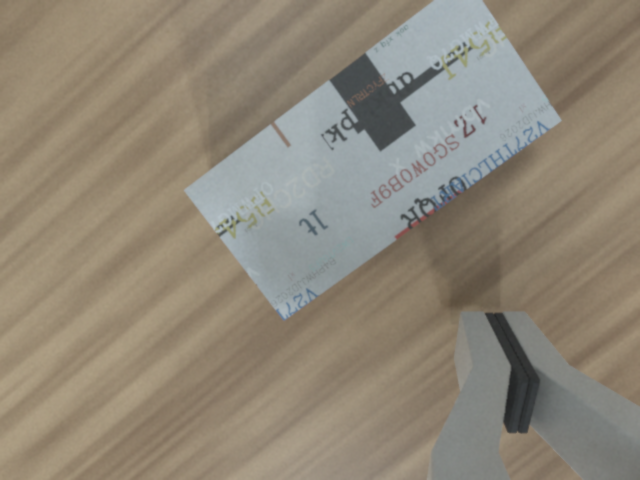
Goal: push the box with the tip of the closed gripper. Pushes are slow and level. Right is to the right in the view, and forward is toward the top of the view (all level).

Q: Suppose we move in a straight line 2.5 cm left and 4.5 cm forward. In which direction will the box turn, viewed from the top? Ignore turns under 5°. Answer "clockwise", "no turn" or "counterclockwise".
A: counterclockwise
